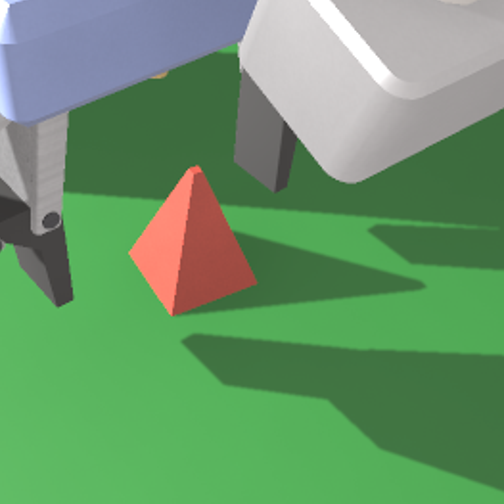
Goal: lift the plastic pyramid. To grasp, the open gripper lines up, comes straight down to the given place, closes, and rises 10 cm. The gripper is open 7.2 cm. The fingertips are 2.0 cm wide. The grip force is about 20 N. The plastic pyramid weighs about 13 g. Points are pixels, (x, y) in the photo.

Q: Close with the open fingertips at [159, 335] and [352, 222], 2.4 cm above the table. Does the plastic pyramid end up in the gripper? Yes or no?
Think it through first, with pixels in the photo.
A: Way in: clear.
Between the pads: nothing. They close 1.4 cm to the side of it.
Answer: No
